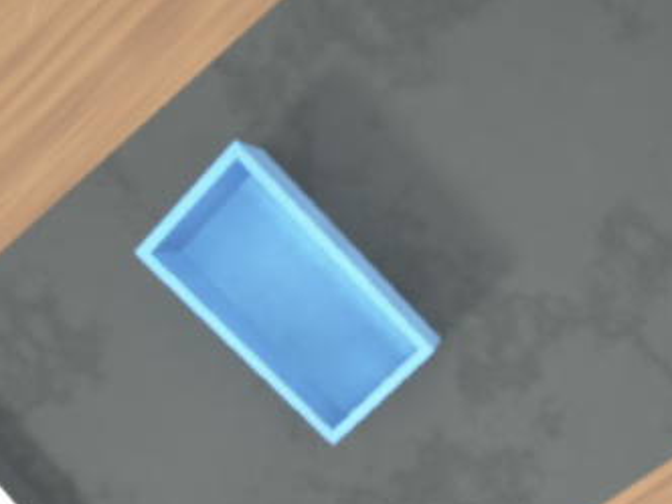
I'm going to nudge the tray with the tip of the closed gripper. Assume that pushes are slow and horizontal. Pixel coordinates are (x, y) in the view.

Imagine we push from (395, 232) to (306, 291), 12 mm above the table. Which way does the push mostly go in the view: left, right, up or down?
left

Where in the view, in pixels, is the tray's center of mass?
(301, 298)

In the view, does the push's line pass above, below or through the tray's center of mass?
Through it

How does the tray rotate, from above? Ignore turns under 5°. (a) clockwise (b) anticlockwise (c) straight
c
